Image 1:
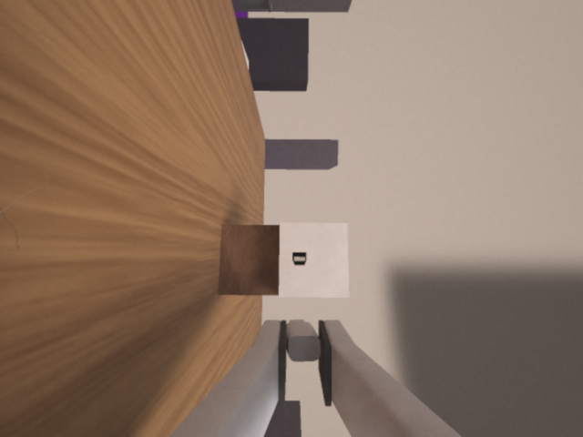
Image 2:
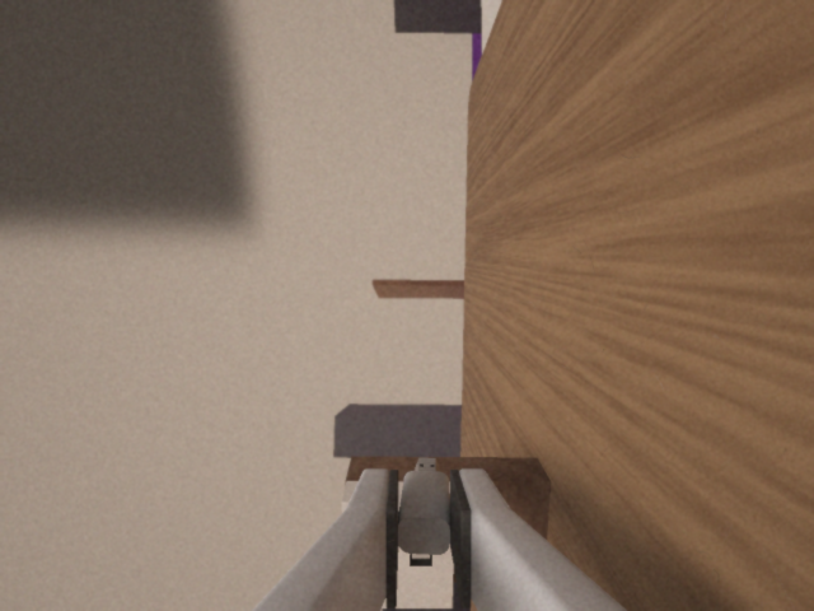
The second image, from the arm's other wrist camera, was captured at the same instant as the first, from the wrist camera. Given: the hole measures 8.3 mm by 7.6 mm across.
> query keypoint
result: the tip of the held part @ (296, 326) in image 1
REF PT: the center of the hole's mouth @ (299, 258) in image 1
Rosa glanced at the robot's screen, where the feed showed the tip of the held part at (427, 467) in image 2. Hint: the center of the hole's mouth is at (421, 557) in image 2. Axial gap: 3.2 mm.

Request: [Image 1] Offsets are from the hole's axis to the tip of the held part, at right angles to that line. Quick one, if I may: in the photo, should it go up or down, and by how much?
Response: Up, 37 mm
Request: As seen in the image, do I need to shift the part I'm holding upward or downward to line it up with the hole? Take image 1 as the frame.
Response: upward
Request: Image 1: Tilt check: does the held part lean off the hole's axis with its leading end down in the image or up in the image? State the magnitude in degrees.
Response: 2 deg up
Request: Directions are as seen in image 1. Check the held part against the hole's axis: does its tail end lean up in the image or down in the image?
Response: down
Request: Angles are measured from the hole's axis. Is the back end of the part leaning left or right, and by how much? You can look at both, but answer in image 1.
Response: Right, 4°
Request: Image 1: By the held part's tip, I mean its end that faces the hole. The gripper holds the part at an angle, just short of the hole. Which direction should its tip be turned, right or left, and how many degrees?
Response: Right, 4 degrees
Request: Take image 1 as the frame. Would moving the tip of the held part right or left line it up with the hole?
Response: right
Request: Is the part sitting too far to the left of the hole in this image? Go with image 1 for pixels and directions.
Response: Yes
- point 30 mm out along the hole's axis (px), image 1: (301, 257)
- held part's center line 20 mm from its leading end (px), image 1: (300, 337)
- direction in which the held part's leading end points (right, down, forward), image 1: [-0.07, 0.13, 0.99]
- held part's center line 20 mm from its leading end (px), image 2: (425, 500)
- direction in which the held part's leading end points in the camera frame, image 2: [0.07, -0.13, 0.99]
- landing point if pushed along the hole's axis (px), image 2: (427, 462)
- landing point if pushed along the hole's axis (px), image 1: (296, 325)
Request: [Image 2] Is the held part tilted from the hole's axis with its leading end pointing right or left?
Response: right
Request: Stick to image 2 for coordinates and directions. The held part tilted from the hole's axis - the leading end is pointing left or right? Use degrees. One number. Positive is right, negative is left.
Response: 4
